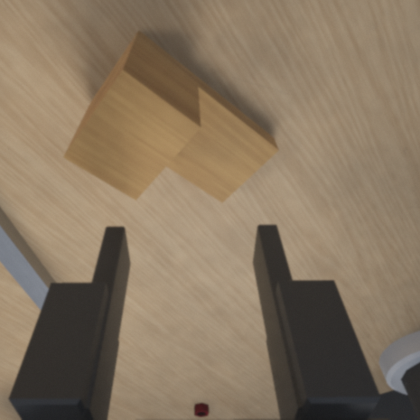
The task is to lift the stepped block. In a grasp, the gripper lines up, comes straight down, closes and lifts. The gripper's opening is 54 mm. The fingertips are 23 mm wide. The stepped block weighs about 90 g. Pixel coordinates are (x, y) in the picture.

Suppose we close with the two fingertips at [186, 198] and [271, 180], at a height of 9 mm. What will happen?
It slips out as the fingers close.
